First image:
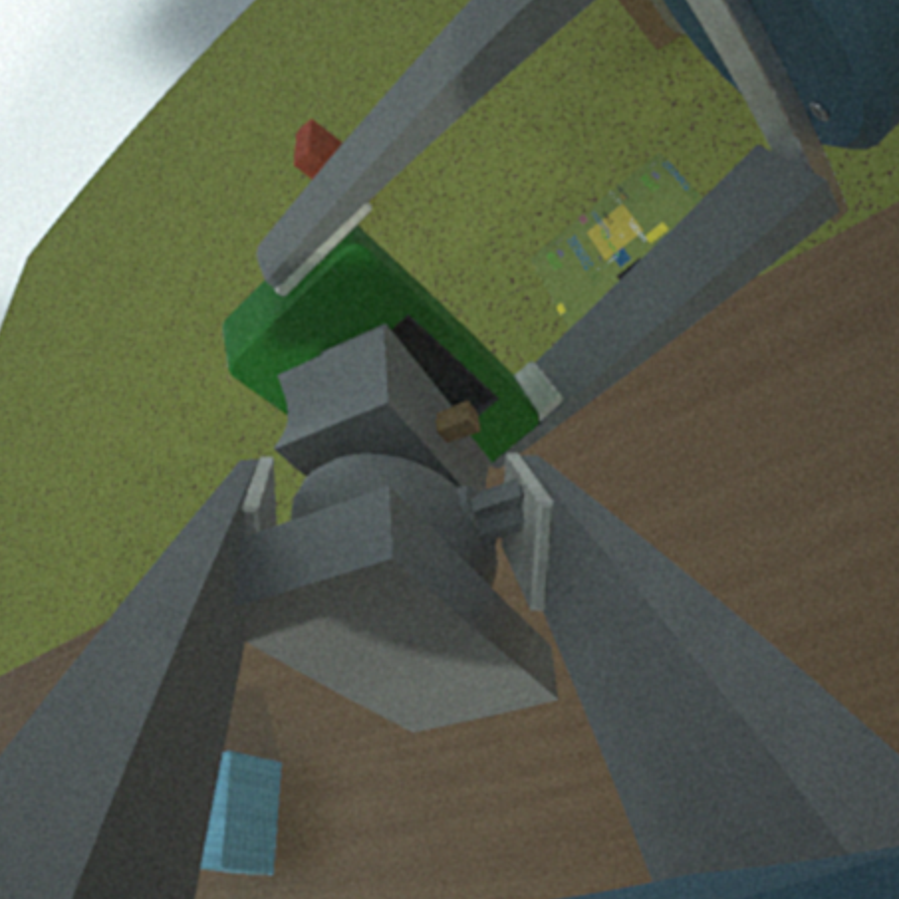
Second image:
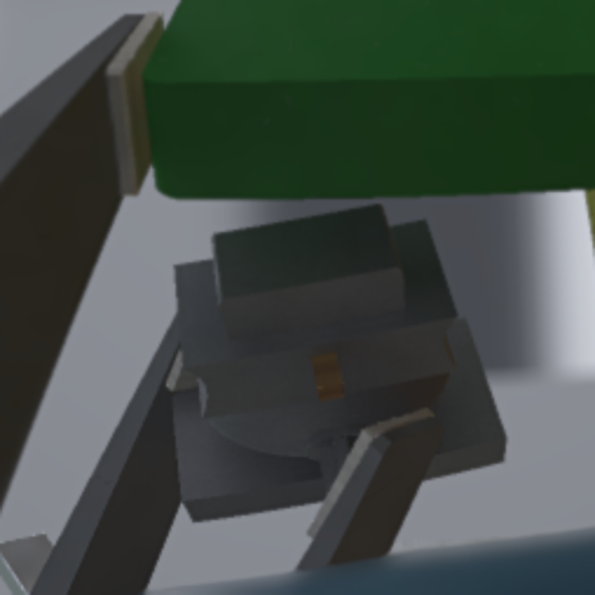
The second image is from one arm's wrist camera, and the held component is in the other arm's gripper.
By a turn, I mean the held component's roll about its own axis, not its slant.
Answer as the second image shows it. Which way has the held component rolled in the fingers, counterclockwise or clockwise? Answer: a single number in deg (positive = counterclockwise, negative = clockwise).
-31
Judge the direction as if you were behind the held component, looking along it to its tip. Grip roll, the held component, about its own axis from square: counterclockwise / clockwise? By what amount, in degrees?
counterclockwise, 31 degrees
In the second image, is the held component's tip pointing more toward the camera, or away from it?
toward
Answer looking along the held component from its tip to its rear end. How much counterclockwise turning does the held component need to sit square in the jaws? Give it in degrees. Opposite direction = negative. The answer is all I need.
31
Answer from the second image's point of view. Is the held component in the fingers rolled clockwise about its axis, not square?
yes
